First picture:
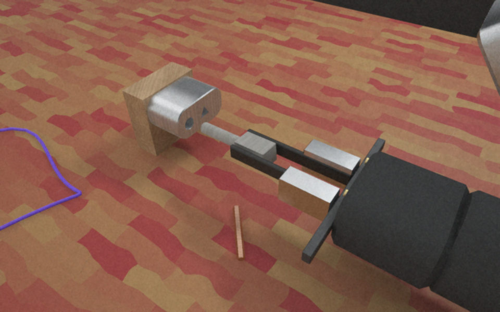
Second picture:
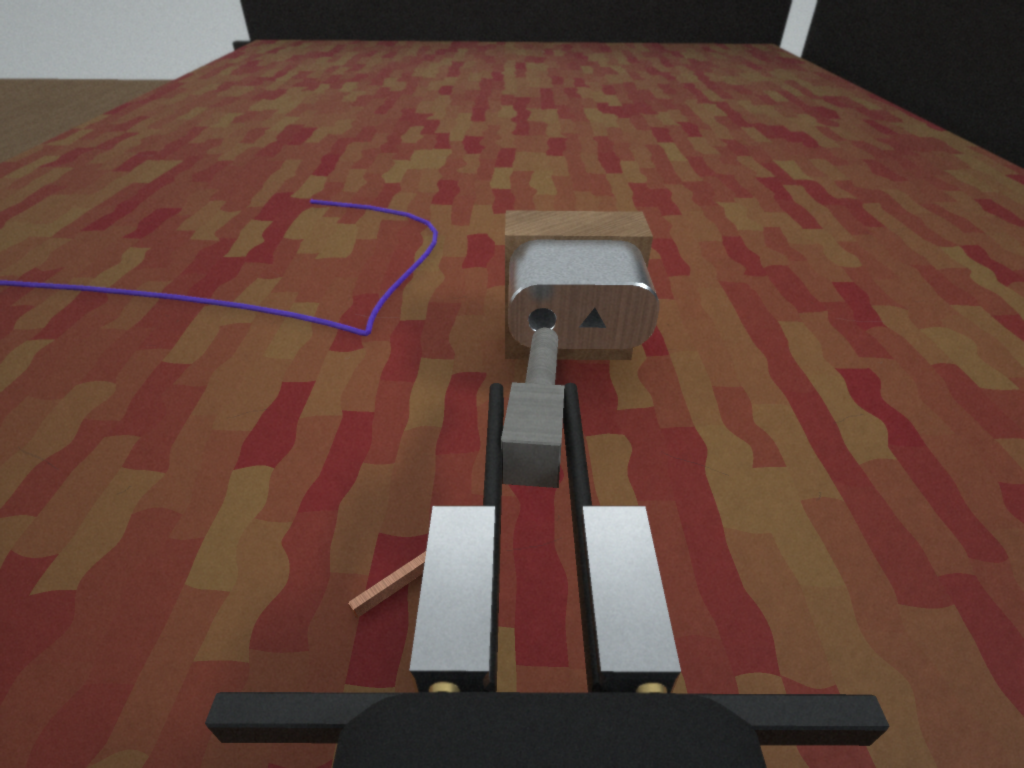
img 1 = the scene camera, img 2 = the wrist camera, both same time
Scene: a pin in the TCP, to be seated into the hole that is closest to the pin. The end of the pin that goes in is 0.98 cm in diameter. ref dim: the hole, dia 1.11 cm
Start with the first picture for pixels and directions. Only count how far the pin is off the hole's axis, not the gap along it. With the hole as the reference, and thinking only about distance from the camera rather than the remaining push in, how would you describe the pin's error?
Closer to the camera than the target

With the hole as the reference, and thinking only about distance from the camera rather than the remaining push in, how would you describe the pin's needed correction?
Further from the camera

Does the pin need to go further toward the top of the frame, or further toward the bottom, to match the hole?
Further toward the bottom

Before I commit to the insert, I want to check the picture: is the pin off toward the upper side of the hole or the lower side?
It's off toward the upper side in the picture.

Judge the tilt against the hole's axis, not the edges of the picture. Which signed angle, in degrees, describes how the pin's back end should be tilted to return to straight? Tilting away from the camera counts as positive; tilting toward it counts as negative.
+9°

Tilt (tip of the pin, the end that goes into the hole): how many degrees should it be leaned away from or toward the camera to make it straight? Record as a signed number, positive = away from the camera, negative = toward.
-9°

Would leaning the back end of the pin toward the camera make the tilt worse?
Yes
